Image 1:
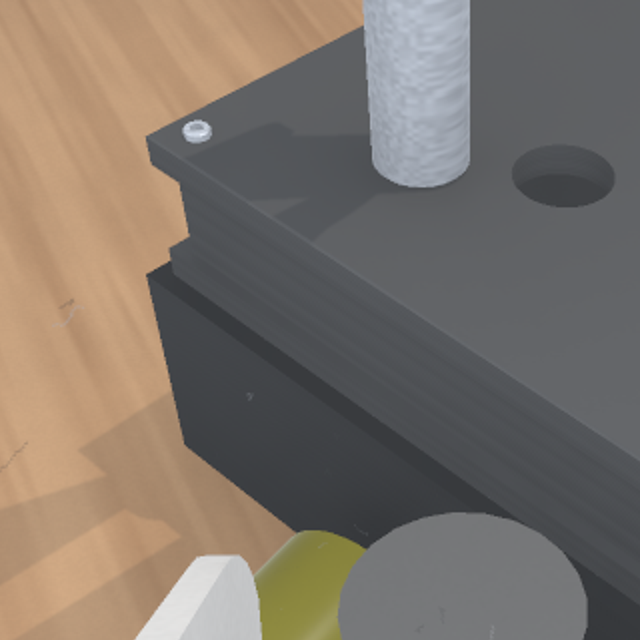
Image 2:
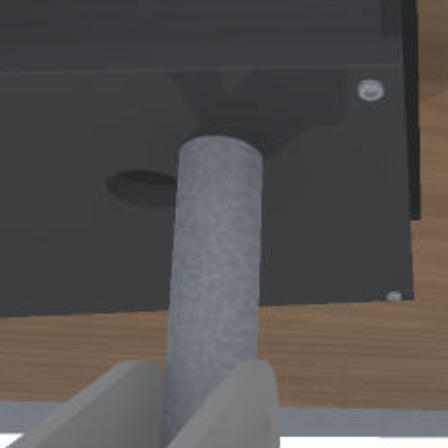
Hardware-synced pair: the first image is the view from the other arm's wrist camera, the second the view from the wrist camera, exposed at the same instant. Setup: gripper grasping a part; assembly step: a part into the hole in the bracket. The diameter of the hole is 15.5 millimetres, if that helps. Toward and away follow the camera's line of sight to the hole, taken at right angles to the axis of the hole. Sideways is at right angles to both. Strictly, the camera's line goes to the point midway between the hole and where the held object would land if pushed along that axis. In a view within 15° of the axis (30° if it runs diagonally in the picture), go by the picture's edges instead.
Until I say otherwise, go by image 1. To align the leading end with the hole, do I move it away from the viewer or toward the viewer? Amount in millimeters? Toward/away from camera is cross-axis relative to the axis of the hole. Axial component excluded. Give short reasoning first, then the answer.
Image 1: leading end at (421, 161), hole at (563, 175)
Image 2: leading end at (221, 154), hole at (149, 190)
Let g be the gap along the axis, d the offset away from image 1's camera, and s the offset to the right in image 1
s ≈ -21.2 mm
In image 1 it looks 0.7 mm out along the axis: 0.81 g + 0.59 d + 0.04 s = 0.7
In image 2 it looks 11.7 mm across the axis (right is positive): 0.89 d - 0.46 s = 11.7
Solving: g = 0.3 mm, d = 2.2 mm
Answer: 2.2 mm toward
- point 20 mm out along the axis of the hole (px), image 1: (571, 56)
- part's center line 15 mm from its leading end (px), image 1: (418, 72)
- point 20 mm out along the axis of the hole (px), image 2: (141, 284)
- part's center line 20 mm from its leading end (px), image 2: (217, 254)
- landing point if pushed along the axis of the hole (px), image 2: (221, 154)
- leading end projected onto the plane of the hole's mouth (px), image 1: (421, 161)
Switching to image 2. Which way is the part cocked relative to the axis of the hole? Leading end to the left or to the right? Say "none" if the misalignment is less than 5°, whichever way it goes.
none
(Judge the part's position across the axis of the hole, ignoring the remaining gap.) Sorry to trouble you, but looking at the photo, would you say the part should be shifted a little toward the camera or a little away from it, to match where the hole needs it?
away
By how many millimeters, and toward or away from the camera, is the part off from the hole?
17.3 mm toward the camera.
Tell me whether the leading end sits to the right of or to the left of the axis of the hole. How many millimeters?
12.5 mm right
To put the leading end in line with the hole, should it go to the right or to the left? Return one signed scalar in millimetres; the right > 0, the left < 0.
-12.5
